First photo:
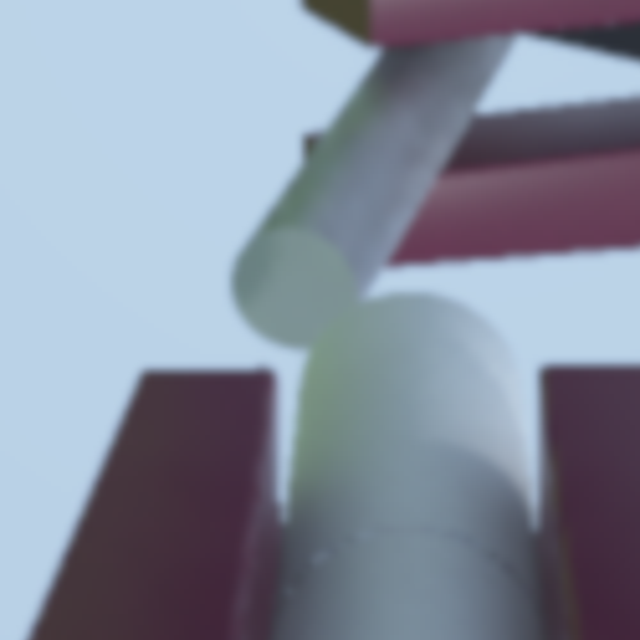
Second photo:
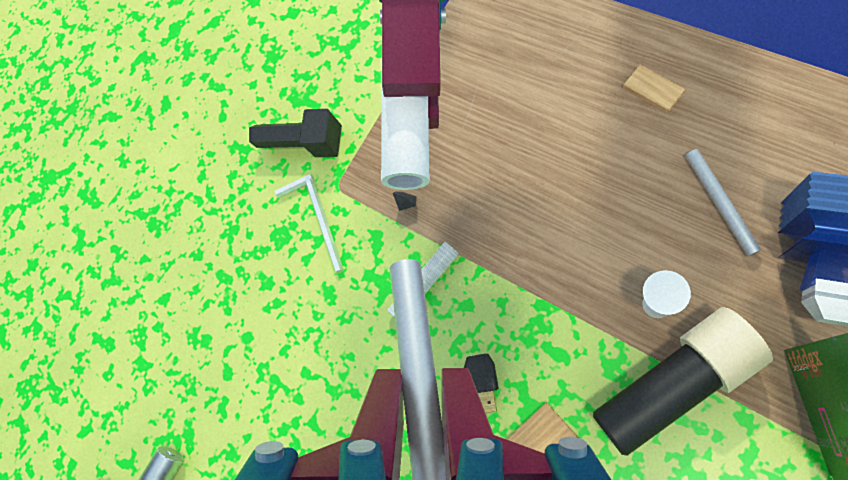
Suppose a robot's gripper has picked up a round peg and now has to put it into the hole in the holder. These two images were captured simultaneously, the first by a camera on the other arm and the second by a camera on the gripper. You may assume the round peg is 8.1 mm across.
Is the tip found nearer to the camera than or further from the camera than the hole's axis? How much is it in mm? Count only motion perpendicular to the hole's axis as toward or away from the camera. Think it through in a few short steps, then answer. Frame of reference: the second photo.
The second photo: tip at x=405, y=266, hole at x=405, y=181
The first photo: tip at x=293, y=289, hole at x=410, y=399
Let g be the gap along the axis, d the offset away from the second photo's camera, and s the offset to the right in the second photo
s ≈ -0.2 mm
In the second photo it looks 21.9 mm out along the axis: 0.94 g + 0.35 d = 21.9
In the first photo it looks -7.2 mm across the axis (right is positive): -1.0 d - 0.05 s = -7.2
Solving: g = 20.6 mm, d = 7.2 mm
Answer: Further, 7.2 mm

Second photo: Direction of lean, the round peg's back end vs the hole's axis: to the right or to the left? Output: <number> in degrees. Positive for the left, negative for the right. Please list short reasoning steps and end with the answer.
Tip at x=405, y=266
50 mm back along its center line: x=429, y=470
If it were straight, that would be at x=406, y=472
The difference has a component of 22.5 px to the right
At about 4.38 px/mm, that's 22.5 / 4.38 = 5.1 mm
Its back end leans asin(5.1 / 50) = 6° that way, so its tip points to the left
Answer: -6

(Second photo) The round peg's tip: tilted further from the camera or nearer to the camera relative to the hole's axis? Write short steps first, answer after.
If it were straight, the round peg would be seen about 78° from end-on
It's seen about 64° from end-on
Its back end leans 78 - 64 = 14° nearer to the camera, so its tip points further from the camera
Answer: Further
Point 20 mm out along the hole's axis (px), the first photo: x=411, y=285
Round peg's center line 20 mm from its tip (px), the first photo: x=372, y=167
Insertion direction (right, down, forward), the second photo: [-0.01, -0.97, 0.26]
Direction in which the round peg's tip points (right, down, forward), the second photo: [-0.12, -0.88, 0.47]
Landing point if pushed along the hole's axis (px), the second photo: x=404, y=191
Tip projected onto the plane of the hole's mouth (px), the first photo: x=278, y=407
